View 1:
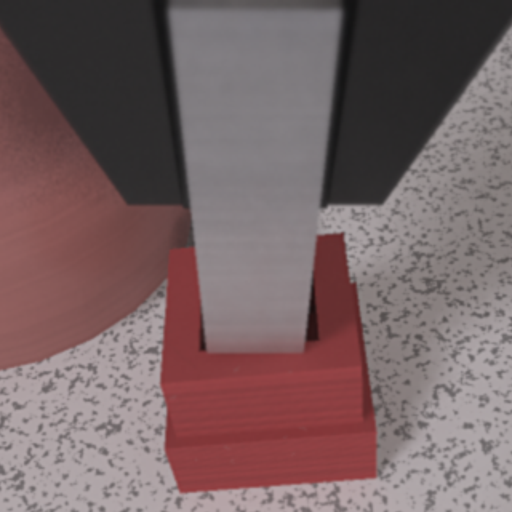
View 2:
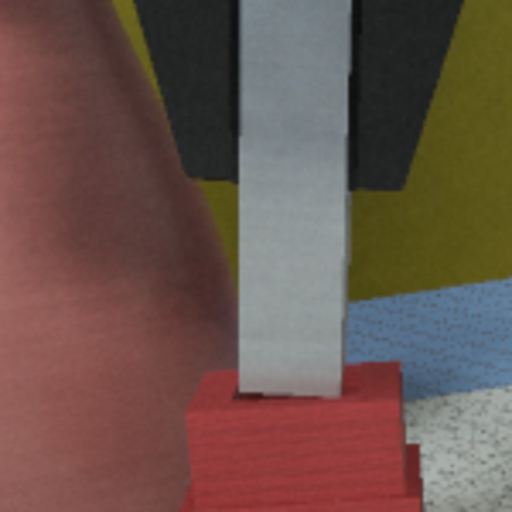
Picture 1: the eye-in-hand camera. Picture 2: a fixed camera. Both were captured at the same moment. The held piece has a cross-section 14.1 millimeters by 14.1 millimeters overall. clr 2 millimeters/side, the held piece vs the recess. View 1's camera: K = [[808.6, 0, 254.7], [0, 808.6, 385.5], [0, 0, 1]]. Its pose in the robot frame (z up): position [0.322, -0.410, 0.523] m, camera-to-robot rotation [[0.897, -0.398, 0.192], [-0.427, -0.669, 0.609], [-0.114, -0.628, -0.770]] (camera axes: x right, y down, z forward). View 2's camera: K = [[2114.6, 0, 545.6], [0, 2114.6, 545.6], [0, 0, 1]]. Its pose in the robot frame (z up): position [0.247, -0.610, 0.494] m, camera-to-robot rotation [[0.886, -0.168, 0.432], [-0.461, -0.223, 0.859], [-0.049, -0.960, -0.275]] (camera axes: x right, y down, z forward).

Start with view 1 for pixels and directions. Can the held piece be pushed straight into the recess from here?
Not yet. Tilt the held piece's rear end 5 deg left and 14 deg farther from the camera, pivoting on its tip. Move the held piece 4 mm farther from the camera. Then guide it straight in.

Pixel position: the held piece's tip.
[255, 312]

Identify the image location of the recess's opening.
[257, 303]

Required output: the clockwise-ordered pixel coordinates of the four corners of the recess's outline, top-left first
[201, 269], [312, 258], [319, 340], [198, 351]

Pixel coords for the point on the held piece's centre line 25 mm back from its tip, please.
[255, 204]

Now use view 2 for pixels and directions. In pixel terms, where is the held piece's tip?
[293, 374]

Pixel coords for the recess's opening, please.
[298, 385]

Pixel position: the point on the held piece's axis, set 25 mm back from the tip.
[296, 207]

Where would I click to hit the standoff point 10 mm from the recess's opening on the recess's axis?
[292, 317]

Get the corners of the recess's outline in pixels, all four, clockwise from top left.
[241, 376], [362, 369], [358, 394], [230, 401]

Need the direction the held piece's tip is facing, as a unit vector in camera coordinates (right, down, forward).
[-0.07, 0.88, 0.48]

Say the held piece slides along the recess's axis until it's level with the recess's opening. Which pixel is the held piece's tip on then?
[295, 391]

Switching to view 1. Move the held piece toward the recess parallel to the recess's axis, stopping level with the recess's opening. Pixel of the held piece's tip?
[257, 323]
